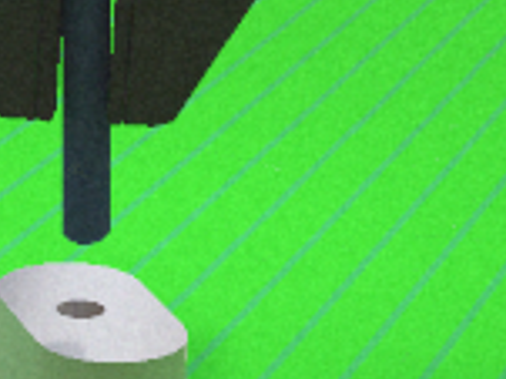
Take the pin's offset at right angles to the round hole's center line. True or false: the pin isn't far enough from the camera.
True
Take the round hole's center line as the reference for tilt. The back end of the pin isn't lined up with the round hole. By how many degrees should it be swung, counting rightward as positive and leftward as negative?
+3.2°
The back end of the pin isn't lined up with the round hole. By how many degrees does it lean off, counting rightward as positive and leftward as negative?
-3.2°
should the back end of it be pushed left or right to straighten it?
right
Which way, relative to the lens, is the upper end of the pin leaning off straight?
Away from the lens
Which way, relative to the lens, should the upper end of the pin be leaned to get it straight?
Toward the lens
